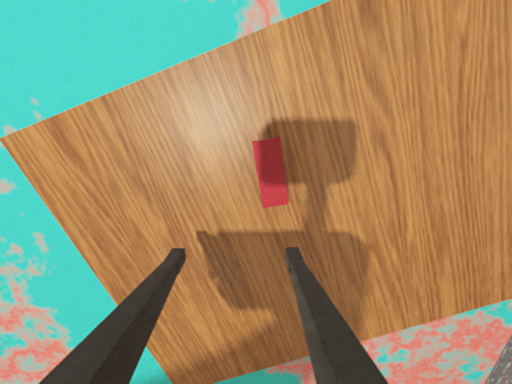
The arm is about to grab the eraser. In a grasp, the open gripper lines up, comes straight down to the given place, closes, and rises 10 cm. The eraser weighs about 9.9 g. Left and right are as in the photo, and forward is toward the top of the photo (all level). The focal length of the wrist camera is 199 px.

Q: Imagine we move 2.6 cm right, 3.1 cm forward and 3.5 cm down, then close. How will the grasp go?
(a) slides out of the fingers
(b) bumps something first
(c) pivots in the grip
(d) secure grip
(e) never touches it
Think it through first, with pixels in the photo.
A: Open fingertips: (227, 195) and (311, 195)
Their height above the table: 0.4 cm
Way in: clear.
The fingers overlap it by 0.7 cm from their tips.
Width at the pads: 2.1 cm
Once gripped, the pads press on it about 5° from head-on.
Weight: about 9.9 g
Center of mass: (270, 173), 2.0 cm horizontally from the middle of where it's gripped
The pads can hold that.
Answer: d

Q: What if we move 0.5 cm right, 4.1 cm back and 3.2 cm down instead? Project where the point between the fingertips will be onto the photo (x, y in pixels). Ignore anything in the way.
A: (245, 272)

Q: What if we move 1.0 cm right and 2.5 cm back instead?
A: (250, 283)

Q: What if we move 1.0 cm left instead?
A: (222, 253)
